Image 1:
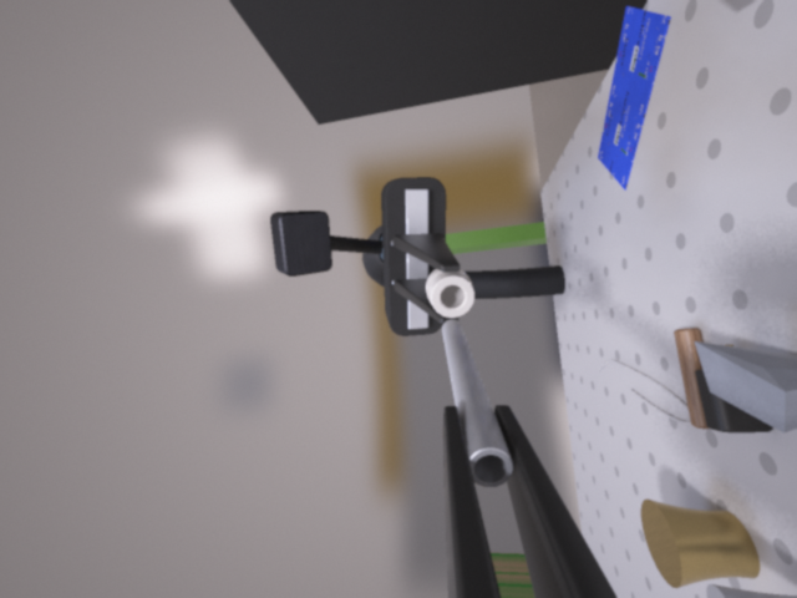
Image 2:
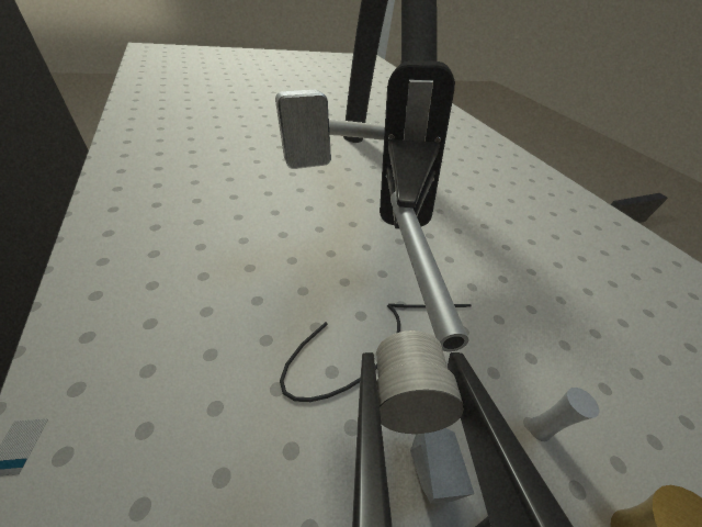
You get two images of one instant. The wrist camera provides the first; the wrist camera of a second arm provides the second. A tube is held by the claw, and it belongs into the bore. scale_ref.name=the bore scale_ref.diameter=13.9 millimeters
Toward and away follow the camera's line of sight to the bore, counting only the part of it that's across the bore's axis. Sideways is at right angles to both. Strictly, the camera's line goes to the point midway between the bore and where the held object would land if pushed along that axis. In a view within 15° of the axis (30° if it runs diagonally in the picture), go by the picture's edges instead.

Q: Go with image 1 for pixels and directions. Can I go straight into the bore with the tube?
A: Not yet. Tilt the tube's tail end 5° away from the viewer, pivoting on its tip. Shift the tube 7.4 mm to the right and 16.3 mm toward the viewer. Then guide it straight in.

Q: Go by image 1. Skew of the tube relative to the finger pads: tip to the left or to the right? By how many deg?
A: 3° right
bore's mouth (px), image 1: [453, 297]
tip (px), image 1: [452, 329]
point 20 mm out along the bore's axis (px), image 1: [458, 308]
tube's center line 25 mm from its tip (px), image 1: [456, 344]
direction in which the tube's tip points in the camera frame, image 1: [0.06, -0.22, 0.97]
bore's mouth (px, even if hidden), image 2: [408, 351]
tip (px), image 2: [453, 342]
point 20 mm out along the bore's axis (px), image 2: [401, 313]
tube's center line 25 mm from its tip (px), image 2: [435, 296]
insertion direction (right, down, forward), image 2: [0.00, 0.60, -0.80]
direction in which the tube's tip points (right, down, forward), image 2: [0.07, 0.64, -0.76]
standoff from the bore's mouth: 3.6 mm
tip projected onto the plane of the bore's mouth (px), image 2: [456, 350]
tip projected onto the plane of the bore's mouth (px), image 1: [451, 326]

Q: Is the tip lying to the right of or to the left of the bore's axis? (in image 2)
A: right

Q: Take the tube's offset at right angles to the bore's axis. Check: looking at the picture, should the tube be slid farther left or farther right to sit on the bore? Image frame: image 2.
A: Farther left

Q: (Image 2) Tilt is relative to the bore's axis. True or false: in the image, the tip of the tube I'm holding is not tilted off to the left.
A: True

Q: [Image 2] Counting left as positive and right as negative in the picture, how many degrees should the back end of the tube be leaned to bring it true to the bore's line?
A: -3°
